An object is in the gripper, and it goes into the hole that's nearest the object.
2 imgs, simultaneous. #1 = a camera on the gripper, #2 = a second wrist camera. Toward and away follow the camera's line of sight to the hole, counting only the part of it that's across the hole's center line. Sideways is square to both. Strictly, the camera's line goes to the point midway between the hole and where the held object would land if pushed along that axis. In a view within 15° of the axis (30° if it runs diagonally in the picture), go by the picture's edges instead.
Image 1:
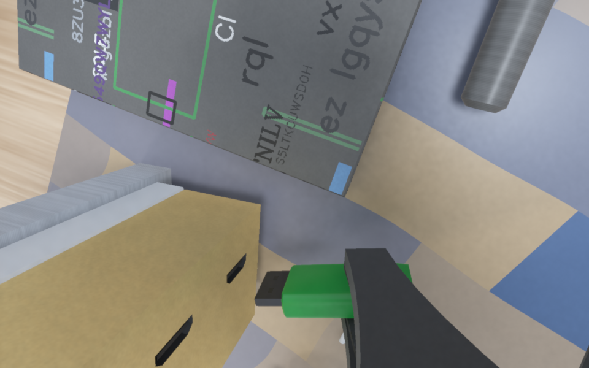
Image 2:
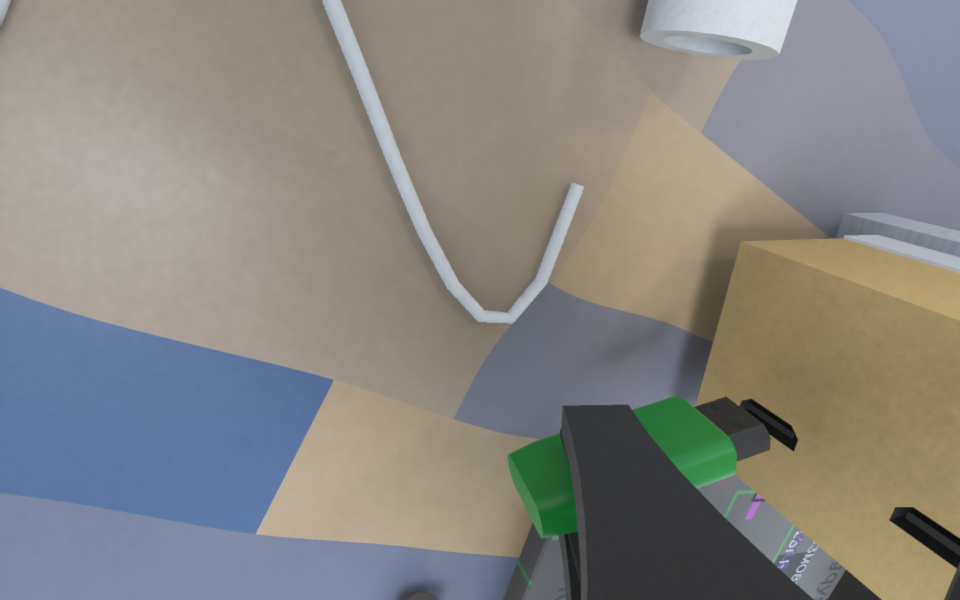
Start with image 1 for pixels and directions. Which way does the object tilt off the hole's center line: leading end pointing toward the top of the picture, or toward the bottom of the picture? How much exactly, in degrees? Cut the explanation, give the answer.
Down, 14°

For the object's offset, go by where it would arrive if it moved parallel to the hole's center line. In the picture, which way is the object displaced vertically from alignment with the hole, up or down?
Down

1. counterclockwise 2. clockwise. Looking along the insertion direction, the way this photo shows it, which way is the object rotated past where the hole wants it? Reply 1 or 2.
1

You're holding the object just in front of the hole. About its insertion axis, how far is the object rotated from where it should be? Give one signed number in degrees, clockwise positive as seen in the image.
-3°
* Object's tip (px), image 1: [261, 290]
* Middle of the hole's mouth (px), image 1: [236, 269]
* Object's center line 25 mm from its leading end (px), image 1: [340, 289]
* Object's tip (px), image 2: [744, 418]
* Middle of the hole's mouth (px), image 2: [767, 421]
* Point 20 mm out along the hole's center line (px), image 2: [691, 436]
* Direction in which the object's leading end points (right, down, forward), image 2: [0.95, -0.25, 0.19]
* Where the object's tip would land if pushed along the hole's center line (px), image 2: [781, 411]
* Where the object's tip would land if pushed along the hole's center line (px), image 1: [233, 282]
